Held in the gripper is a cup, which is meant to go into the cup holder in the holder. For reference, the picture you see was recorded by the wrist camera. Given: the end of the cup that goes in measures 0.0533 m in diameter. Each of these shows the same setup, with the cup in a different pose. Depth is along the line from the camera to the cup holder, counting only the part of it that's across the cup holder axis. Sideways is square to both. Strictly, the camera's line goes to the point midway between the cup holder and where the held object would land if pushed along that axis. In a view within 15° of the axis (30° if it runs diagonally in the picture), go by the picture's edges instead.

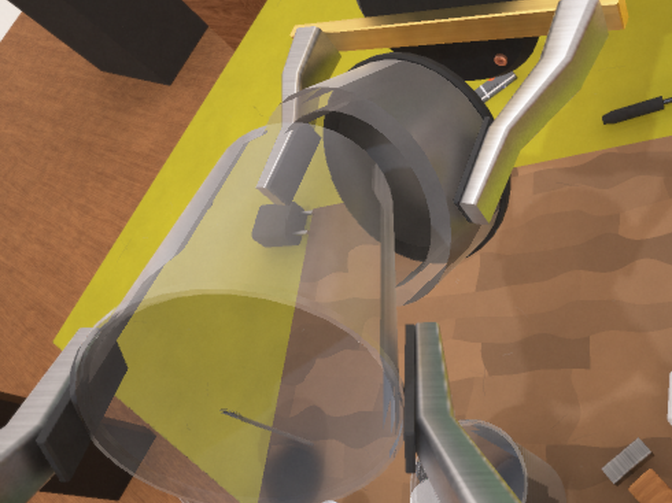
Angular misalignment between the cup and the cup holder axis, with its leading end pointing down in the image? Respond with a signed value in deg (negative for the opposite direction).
-21

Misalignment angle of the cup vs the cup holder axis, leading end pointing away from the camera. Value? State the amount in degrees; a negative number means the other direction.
26
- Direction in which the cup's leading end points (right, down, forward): [-0.04, -0.61, 0.79]

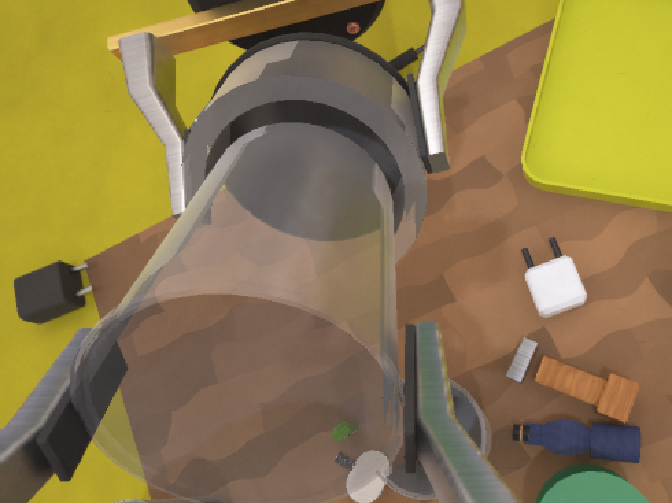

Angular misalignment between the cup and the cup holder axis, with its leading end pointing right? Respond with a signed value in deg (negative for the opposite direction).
0

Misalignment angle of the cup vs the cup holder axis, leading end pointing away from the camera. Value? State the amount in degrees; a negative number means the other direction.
0
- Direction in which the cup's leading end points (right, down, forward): [-0.04, -0.61, 0.79]

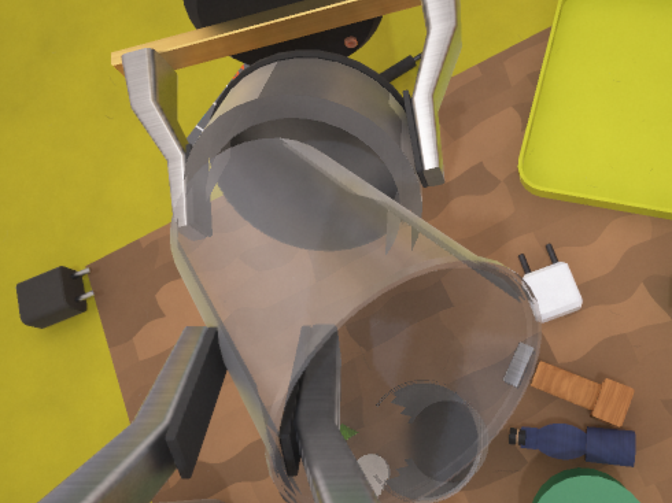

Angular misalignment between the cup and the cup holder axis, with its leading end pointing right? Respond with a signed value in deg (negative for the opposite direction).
-29

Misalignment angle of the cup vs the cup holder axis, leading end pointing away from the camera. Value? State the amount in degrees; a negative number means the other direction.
15
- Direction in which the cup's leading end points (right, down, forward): [-0.56, -0.49, 0.67]

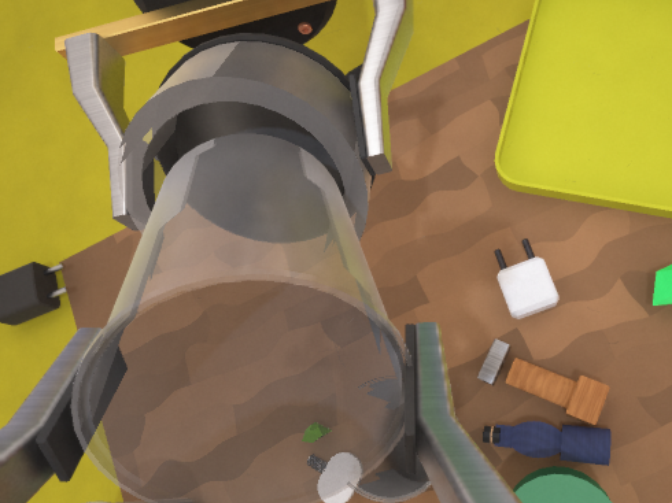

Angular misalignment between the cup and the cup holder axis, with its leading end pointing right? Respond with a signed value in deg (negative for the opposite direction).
-9

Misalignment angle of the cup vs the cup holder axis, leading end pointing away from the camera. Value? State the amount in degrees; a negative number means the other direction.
8
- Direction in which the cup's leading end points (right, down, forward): [-0.24, -0.55, 0.80]

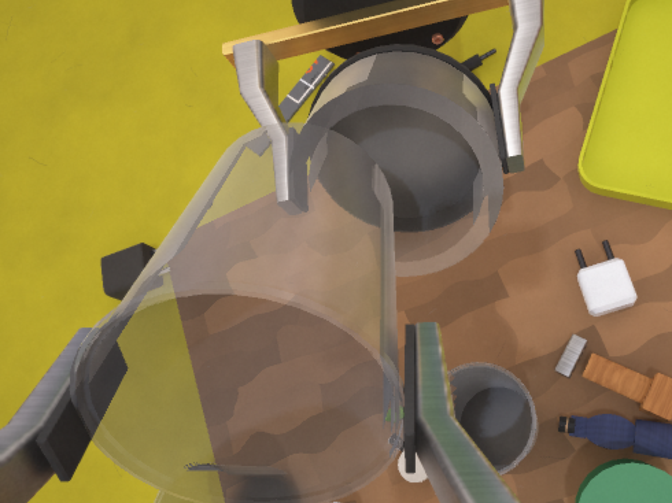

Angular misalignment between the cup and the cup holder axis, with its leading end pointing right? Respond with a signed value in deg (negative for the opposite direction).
-4
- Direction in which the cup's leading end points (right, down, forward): [-0.04, -0.61, 0.79]
